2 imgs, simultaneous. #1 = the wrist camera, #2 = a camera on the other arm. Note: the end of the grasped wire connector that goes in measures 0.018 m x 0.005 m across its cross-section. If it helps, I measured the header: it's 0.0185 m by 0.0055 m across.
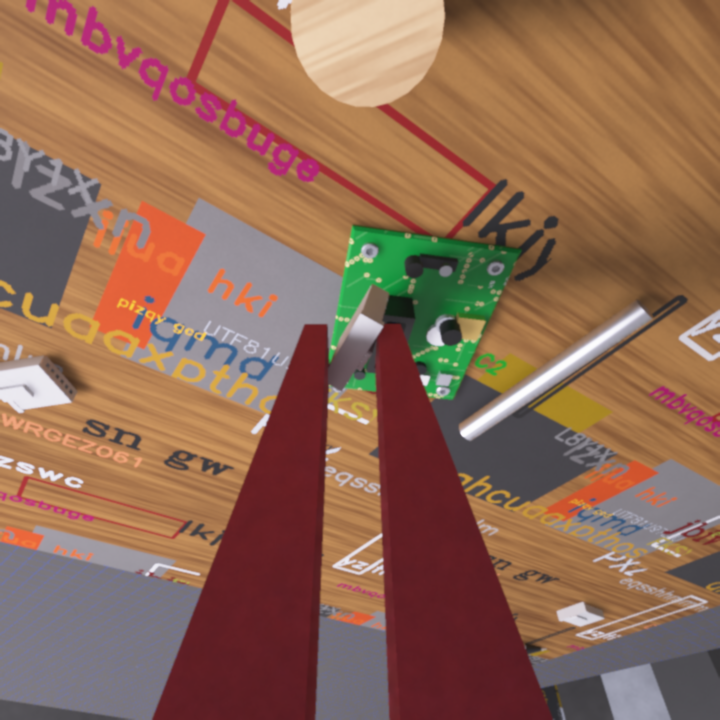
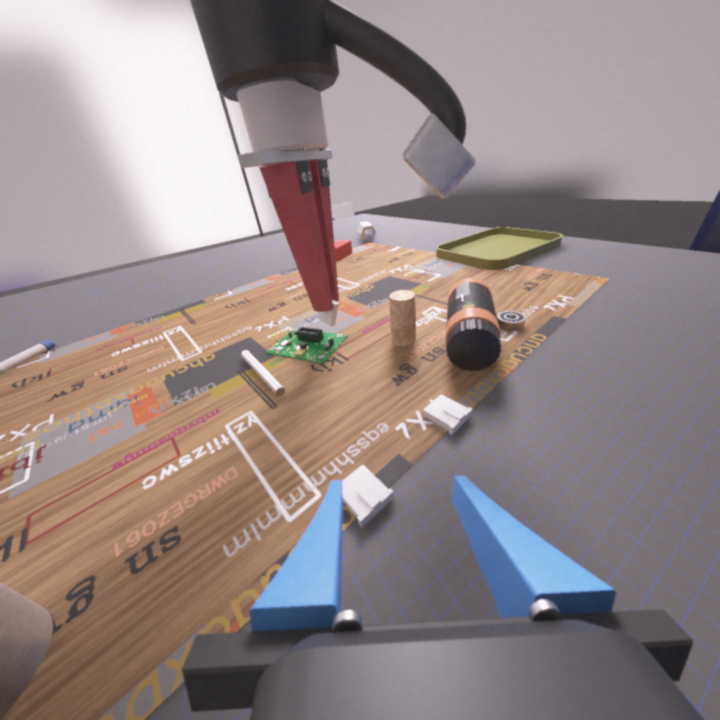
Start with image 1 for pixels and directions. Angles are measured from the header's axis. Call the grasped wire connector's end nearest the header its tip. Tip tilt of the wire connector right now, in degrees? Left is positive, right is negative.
-8°
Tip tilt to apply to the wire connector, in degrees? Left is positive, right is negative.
+8°
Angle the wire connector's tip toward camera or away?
toward
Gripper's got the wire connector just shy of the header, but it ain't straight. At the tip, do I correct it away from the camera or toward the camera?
Toward
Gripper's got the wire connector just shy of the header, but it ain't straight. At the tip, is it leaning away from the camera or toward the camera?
Away
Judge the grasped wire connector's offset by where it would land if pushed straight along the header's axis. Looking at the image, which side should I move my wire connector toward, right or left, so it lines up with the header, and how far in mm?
Right, 6.4 mm
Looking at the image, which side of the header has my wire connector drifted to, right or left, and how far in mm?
Left, 6.4 mm
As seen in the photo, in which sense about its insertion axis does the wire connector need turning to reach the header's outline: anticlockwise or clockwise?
anticlockwise
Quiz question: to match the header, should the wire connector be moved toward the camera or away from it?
Away from it
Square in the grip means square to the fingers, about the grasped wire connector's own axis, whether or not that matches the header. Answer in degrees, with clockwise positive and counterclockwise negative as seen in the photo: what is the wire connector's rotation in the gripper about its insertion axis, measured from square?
+28°
